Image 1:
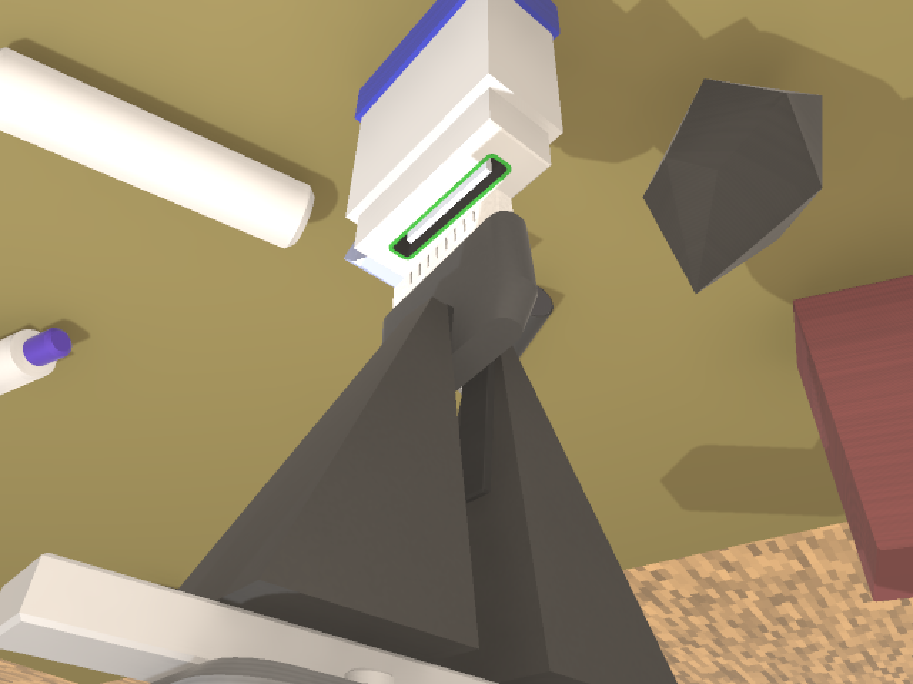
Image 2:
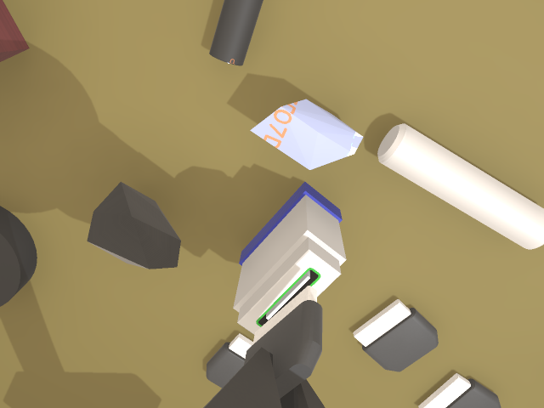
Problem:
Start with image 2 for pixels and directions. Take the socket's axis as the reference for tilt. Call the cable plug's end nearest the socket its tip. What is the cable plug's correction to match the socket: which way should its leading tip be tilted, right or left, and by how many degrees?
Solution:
Left, 3 degrees
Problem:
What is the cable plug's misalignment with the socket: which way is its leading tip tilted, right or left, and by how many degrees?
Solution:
Right, 3 degrees
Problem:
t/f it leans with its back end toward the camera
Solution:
false
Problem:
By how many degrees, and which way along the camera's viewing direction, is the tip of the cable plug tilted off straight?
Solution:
7° toward the camera
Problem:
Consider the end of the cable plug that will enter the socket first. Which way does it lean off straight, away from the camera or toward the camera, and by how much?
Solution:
Toward the camera, 7°
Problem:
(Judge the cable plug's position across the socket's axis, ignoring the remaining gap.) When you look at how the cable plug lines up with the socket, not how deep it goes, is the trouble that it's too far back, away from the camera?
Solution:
No
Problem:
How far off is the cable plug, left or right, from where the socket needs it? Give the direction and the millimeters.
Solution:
1 mm left
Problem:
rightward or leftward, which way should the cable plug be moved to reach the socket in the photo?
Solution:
rightward
